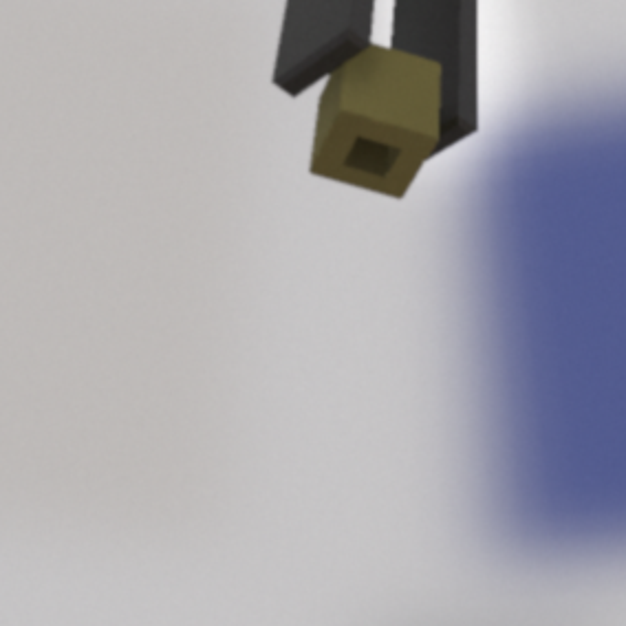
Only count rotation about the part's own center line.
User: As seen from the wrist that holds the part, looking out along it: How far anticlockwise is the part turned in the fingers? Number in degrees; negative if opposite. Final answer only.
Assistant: -25.5
